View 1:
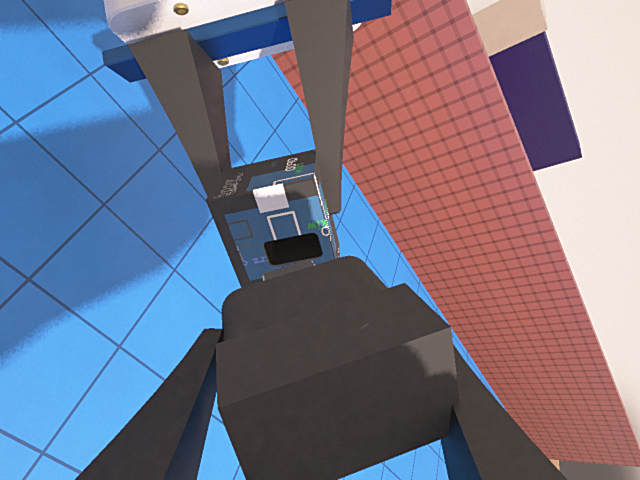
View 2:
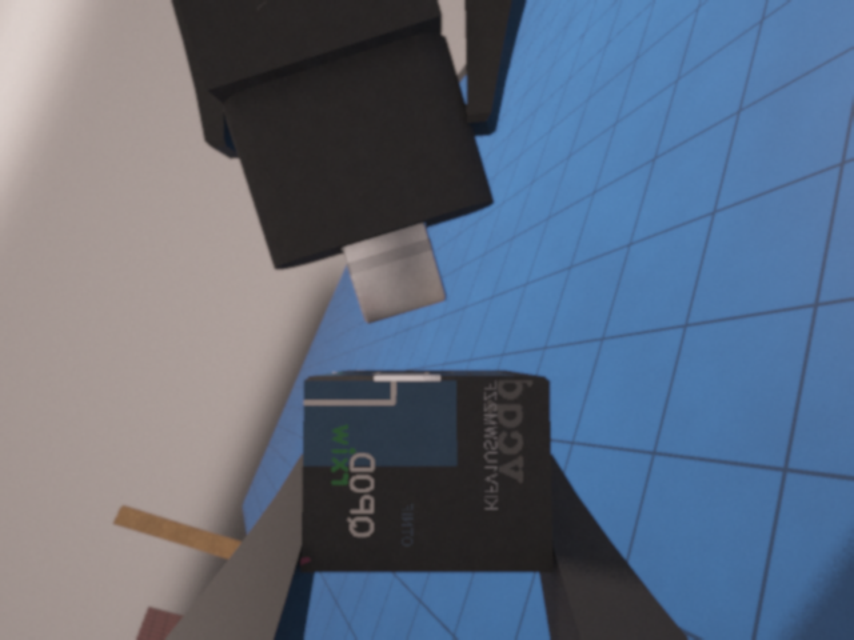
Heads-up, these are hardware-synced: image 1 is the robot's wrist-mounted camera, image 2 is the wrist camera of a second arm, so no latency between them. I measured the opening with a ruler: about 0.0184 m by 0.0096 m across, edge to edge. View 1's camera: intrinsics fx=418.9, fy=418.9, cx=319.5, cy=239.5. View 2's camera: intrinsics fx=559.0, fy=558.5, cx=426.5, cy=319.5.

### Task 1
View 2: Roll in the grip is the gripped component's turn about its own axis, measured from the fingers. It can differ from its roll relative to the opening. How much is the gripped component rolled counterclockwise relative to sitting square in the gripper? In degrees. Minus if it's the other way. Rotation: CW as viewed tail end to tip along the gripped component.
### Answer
13
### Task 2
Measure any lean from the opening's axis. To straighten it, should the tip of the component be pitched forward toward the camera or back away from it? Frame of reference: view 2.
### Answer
The tip should be pitched forward toward the camera.
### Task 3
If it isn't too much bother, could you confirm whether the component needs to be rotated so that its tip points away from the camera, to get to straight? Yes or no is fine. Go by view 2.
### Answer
No
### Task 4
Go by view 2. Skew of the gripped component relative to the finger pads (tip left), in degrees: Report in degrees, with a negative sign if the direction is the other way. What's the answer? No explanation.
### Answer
-15
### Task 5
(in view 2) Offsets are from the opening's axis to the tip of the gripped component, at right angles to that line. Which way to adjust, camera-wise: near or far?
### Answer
Near.
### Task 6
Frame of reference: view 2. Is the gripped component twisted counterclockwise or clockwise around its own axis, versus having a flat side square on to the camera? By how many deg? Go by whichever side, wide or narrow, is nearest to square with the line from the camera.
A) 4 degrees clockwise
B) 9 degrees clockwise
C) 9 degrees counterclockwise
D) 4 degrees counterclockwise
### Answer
A
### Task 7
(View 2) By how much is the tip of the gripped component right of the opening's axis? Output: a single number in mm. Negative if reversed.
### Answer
1
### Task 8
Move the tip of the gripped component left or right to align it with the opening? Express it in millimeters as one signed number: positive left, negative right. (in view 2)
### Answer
1
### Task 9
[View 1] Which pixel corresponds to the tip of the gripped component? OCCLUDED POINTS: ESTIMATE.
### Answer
(289, 275)
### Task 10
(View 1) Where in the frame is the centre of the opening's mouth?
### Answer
(293, 249)
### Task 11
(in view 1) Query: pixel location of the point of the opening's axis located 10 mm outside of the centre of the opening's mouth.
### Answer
(290, 266)
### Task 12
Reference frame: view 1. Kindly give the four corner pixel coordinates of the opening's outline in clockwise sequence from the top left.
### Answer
(262, 243), (316, 232), (323, 256), (270, 266)
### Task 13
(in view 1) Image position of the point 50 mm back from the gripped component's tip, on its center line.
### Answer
(331, 372)
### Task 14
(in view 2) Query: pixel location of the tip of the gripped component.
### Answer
(407, 311)
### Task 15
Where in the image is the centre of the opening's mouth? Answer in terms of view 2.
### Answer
(401, 372)
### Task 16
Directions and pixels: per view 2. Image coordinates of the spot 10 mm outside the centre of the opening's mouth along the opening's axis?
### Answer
(402, 318)
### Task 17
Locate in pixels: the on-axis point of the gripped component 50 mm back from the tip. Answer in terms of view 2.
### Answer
(329, 54)
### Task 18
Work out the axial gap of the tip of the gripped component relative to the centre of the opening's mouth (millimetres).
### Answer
12 mm
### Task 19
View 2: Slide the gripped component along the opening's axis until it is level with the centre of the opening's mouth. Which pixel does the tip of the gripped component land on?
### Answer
(407, 371)
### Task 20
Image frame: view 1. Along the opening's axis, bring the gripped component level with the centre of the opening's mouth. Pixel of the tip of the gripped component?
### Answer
(291, 256)
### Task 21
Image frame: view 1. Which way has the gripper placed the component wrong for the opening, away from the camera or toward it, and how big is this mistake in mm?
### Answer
Away from the camera, 3 mm.
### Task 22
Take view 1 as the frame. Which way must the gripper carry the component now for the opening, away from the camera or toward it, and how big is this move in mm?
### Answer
Toward the camera, 3 mm.
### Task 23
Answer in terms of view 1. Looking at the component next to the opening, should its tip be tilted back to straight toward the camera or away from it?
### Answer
Its tip should be tilted back toward the camera.
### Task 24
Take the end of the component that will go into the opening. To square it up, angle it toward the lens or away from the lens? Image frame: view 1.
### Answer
Toward the lens
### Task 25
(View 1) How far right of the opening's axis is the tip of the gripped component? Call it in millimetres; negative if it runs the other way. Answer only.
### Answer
0
